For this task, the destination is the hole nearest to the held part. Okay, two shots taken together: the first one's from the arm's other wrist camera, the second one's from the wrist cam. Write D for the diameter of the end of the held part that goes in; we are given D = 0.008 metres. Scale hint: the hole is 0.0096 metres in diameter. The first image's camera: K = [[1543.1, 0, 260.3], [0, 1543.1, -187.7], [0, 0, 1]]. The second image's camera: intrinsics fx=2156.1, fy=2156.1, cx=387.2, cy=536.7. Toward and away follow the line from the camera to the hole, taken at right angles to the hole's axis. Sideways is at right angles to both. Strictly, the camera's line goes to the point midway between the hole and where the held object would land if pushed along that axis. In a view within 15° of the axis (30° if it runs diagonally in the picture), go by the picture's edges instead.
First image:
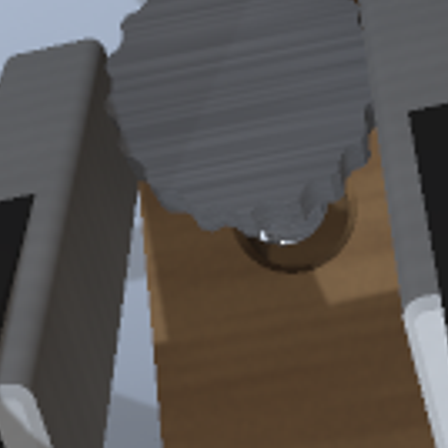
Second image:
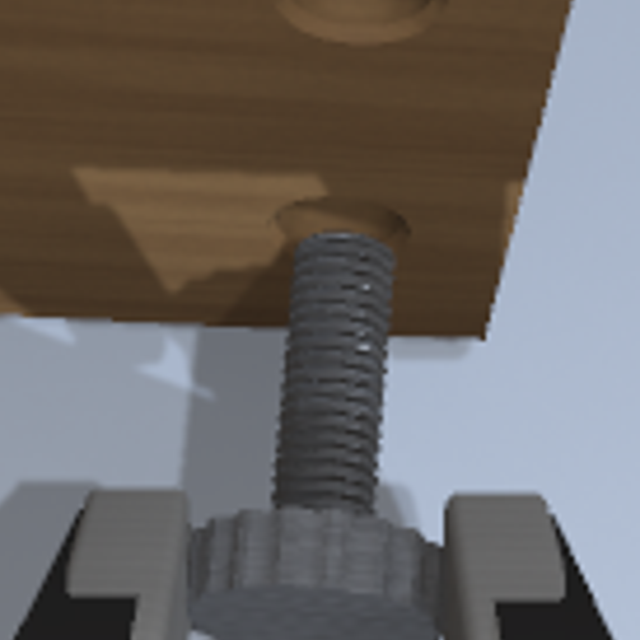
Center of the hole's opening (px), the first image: [293, 208]
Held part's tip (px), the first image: [283, 201]
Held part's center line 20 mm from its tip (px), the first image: [256, 123]
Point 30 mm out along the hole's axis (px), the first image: [234, 90]
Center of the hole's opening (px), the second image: [337, 231]
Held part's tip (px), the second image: [344, 253]
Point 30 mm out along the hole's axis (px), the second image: [323, 601]
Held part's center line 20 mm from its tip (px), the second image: [324, 495]
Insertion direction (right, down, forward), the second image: [0.03, -0.94, 0.33]
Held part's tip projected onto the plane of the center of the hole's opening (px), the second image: [345, 233]
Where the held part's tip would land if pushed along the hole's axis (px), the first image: [286, 206]

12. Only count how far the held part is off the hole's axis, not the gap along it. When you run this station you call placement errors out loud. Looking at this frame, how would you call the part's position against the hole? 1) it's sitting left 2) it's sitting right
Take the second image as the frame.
2

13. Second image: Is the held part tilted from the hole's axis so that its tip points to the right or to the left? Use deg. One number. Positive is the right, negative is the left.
3

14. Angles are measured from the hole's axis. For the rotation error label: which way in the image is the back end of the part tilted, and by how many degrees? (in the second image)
Left, 3°

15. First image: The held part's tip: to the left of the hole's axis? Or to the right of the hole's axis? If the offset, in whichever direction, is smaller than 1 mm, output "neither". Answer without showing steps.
neither
